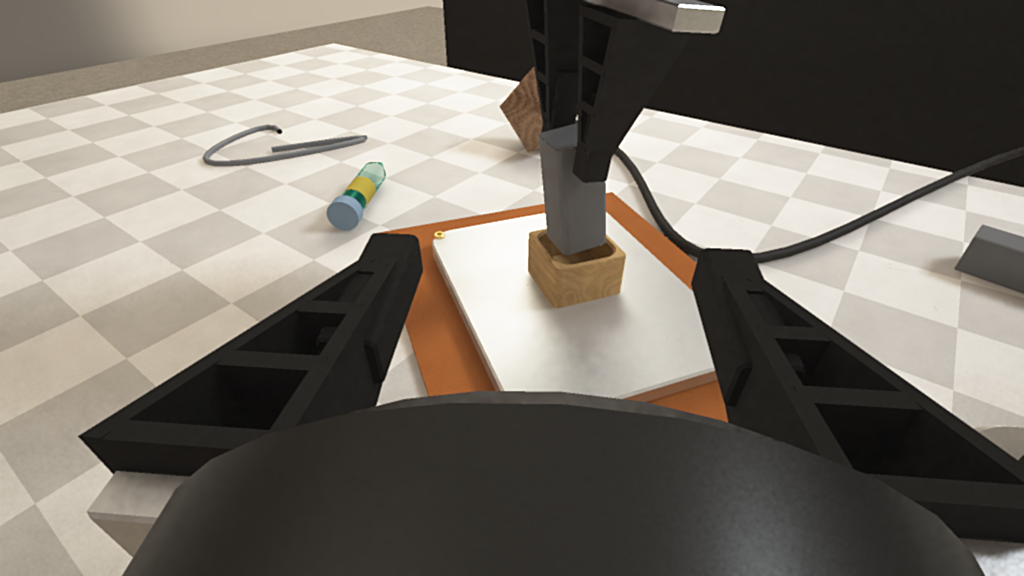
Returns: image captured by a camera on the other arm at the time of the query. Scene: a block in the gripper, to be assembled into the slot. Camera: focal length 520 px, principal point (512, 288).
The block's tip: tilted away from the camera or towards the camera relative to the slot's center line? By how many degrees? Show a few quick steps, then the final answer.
If it were straight, the block would be seen about 59° from end-on
It's seen about 57° from end-on
Its top leans 59 - 57 = 2° towards the camera, so its tip points away from the camera
So: Away, 2 degrees
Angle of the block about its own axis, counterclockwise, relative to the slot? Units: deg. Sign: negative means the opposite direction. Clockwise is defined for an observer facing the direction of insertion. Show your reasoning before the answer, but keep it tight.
Across its tip, its midline runs from (554, 245) to (596, 232)
Matched to the slot, that would run from (554, 245) to (596, 232)
So it's rolled about 0°
So: 0
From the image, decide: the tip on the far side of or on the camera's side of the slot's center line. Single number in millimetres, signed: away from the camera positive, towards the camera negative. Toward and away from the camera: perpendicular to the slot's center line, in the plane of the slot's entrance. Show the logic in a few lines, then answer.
Tip at (575, 238), slot at (575, 243)
Gap along the axis ≈ 2.5 mm
Pushed straight in, it lands at (575, 243)
Its miss has a component of 0.5 px towards the camera
Scale that way ≈ 1.2 px/mm
Offset = 0.5 / 1.2 = 0.4 mm
So: -0.4
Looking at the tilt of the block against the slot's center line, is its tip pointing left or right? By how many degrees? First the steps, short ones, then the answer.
Tip at (575, 238)
30 mm back along its center line: (573, 175)
If it were straight, that would be at (581, 173)
The difference has a component of 8.7 px left
At about 2.54 px/mm, that's 8.7 / 2.54 = 3.4 mm
Its top leans asin(3.4 / 30) = 7° that way, so its tip points right
So: Right, 7 degrees
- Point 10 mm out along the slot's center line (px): (577, 222)
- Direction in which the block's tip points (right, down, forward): [0.11, 0.78, 0.62]
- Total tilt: 7 degrees
